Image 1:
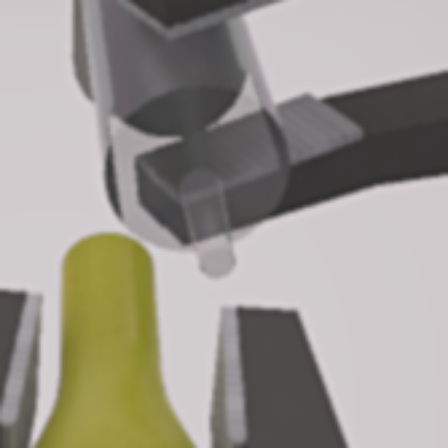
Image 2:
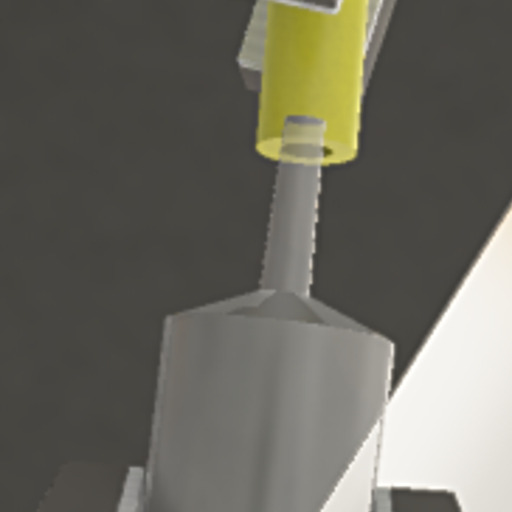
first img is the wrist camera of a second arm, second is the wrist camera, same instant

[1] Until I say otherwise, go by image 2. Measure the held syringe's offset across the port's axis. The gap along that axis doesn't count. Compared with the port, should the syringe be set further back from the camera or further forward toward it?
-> Further back

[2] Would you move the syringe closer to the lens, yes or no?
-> No

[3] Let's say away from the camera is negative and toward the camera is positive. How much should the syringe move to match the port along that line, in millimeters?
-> -9.6 mm

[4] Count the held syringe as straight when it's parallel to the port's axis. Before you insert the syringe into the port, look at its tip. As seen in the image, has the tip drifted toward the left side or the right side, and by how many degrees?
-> The right side, 2 degrees

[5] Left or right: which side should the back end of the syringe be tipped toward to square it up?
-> Right

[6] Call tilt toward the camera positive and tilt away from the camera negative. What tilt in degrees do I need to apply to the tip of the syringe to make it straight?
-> -3°

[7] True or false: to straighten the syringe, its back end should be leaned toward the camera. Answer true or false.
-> true

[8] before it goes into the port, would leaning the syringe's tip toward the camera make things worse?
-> yes
